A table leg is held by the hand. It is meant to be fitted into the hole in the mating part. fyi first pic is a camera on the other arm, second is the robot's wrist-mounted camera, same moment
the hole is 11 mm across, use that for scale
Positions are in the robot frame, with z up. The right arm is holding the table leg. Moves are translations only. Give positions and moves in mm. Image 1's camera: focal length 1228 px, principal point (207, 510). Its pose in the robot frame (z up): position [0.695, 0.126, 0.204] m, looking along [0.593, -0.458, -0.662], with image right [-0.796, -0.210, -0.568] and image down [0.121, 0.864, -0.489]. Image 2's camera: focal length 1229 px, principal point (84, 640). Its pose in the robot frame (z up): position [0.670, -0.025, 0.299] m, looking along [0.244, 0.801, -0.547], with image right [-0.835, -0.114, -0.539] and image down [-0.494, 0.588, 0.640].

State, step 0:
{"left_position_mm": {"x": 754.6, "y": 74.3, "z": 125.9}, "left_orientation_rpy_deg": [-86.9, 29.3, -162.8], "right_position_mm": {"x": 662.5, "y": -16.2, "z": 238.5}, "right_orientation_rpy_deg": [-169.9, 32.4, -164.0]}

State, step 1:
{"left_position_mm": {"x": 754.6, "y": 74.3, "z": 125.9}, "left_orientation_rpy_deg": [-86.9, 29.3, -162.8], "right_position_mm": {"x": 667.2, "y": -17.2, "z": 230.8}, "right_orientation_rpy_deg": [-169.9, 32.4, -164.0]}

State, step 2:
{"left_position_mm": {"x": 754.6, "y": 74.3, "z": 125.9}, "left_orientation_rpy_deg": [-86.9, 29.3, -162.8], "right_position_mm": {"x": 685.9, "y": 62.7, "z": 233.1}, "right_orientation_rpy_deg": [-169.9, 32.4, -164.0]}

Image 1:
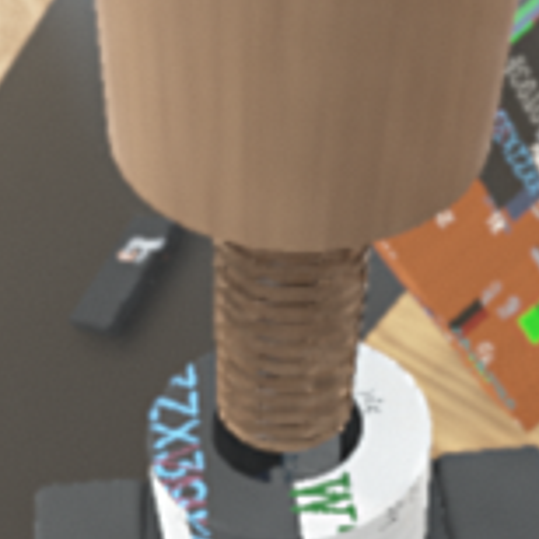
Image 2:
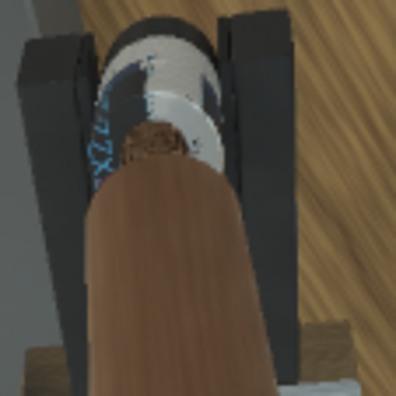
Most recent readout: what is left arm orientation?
[-86.9, 29.3, -162.8]
